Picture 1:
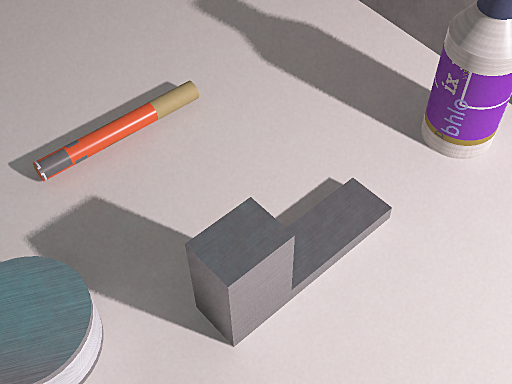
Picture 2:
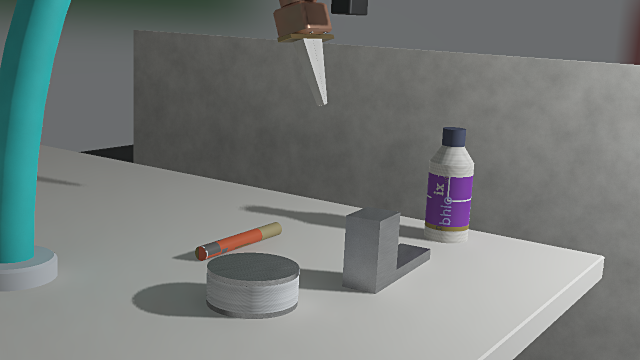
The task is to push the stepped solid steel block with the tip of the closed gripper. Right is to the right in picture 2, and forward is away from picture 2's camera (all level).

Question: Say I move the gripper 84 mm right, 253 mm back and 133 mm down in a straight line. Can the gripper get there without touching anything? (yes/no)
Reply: no
